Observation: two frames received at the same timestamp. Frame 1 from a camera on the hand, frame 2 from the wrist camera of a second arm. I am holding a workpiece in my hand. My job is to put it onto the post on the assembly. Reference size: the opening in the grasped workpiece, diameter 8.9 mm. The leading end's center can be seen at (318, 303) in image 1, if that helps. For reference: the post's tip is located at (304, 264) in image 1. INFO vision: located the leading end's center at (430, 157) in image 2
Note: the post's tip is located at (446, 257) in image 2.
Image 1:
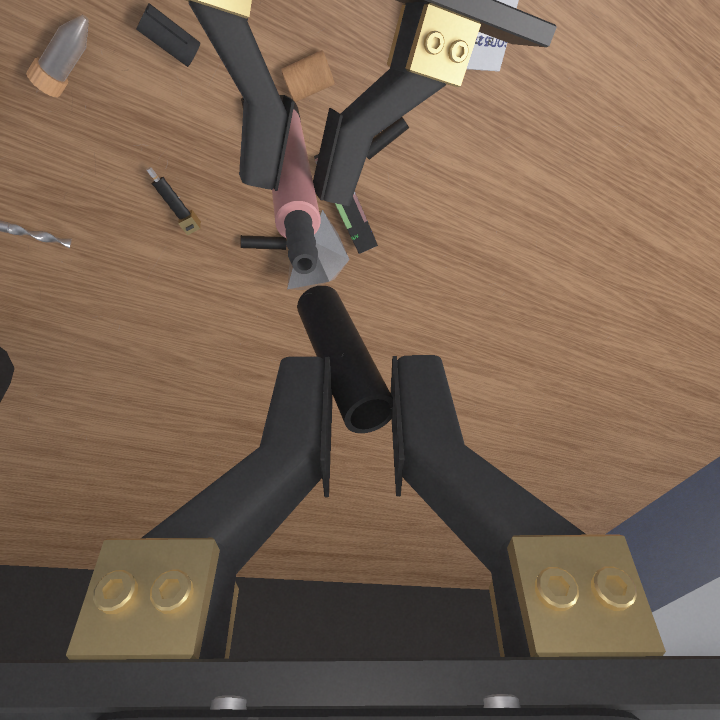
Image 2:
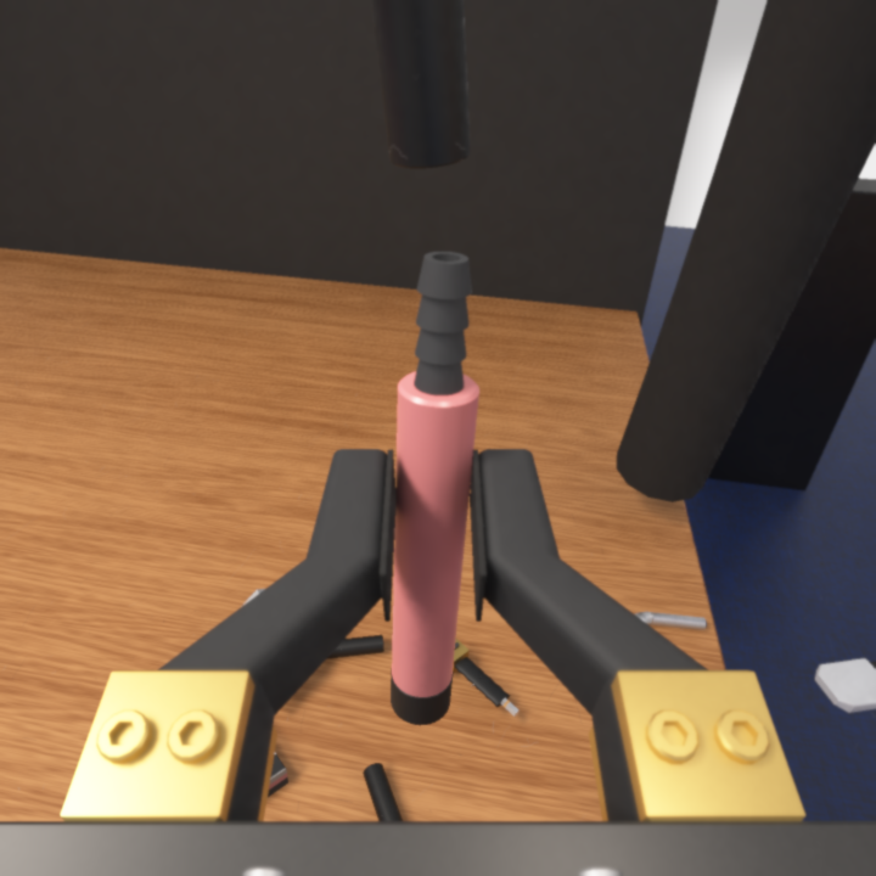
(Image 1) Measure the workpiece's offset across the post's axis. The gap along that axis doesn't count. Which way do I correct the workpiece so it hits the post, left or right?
left
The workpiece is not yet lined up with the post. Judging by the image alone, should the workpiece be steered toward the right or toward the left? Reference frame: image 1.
Toward the left
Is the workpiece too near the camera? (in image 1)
No
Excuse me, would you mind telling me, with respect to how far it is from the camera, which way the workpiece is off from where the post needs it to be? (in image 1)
Too far from the camera
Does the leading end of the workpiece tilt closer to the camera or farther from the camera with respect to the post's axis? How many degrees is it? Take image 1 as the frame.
Farther, 3°
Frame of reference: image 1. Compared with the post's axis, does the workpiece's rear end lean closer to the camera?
Yes
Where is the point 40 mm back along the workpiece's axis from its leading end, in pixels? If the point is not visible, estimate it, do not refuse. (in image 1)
(368, 410)
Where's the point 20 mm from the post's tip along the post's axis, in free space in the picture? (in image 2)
(455, 107)
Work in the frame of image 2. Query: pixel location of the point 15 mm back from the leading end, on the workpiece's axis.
(419, 32)
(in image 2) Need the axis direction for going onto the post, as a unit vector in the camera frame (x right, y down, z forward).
[-0.05, 0.85, 0.53]
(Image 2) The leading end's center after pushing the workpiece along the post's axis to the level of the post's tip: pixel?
(426, 252)
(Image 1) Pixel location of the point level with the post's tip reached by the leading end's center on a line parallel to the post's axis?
(313, 272)
